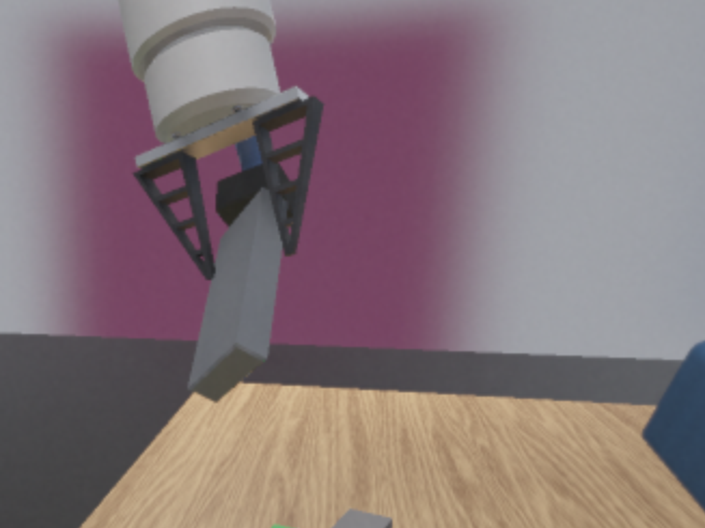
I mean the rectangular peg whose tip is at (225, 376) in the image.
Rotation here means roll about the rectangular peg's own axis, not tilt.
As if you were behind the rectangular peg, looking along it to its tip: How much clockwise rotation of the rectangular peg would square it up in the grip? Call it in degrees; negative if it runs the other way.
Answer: -31
